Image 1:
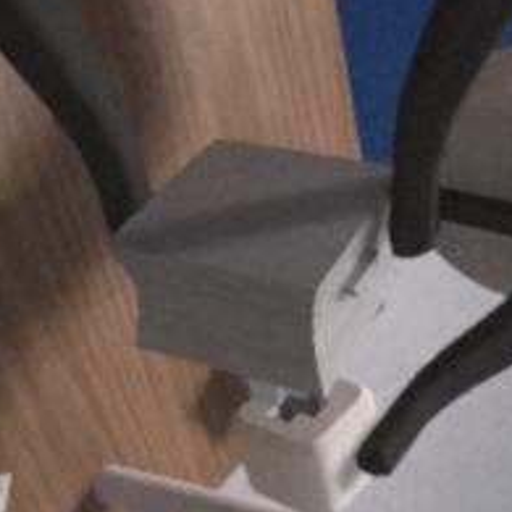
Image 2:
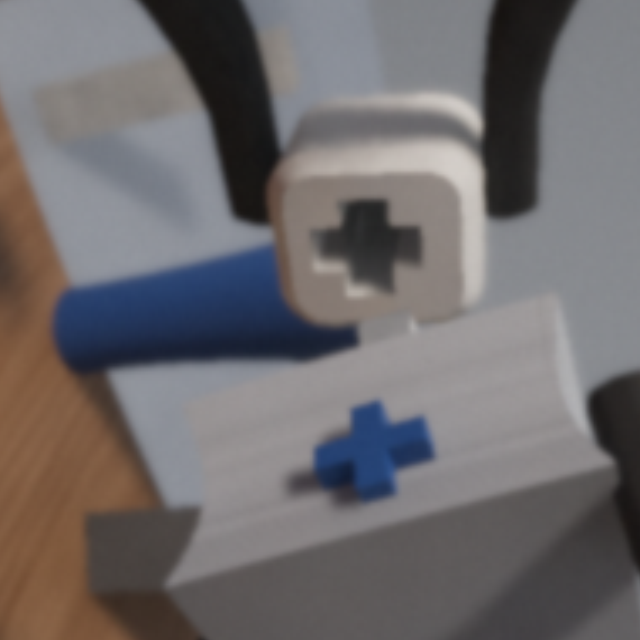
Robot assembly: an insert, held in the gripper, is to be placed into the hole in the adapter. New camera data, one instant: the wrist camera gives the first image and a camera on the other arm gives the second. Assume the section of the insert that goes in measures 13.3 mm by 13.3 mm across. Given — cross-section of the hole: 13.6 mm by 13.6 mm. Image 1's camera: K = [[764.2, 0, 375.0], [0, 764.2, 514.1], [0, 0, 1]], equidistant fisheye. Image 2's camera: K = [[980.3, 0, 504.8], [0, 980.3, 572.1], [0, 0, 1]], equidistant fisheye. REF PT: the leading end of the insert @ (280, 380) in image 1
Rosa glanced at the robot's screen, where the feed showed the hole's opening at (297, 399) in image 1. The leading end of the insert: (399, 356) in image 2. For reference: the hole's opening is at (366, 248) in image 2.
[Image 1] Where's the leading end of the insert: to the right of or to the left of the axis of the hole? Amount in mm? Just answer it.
left, 2 mm
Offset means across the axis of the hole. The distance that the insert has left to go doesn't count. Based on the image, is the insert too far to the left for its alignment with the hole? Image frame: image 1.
Yes
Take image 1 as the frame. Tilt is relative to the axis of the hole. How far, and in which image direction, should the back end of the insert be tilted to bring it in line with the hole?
4° to the left
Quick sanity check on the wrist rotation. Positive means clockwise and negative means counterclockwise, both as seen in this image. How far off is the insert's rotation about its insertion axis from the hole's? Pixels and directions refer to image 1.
-13°
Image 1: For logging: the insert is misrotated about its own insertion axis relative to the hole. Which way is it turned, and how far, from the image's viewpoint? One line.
counterclockwise 13 degrees
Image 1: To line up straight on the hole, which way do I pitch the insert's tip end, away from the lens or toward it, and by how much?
Toward the lens, 9°
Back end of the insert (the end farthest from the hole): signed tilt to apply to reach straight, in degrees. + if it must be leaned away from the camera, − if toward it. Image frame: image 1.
9°
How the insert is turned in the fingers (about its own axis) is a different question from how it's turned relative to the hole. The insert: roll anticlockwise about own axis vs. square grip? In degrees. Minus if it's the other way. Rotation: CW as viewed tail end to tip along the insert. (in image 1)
-22
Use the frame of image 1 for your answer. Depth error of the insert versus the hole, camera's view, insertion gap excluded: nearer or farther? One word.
nearer
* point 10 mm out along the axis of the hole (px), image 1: (289, 362)
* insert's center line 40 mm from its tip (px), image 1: (259, 208)
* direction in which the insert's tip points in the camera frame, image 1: [0.00, 0.56, 0.83]
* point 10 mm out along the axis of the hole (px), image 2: (357, 290)
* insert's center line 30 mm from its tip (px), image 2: (426, 551)
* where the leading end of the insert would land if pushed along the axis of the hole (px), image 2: (408, 300)
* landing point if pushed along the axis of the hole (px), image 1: (291, 427)
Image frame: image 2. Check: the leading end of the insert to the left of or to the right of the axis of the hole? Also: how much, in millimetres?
right, 6 mm
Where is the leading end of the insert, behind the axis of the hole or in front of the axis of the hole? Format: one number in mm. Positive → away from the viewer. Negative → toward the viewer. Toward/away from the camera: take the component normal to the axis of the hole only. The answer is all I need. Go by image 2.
6
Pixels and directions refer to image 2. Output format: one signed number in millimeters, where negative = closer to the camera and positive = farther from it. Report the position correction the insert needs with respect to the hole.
-6
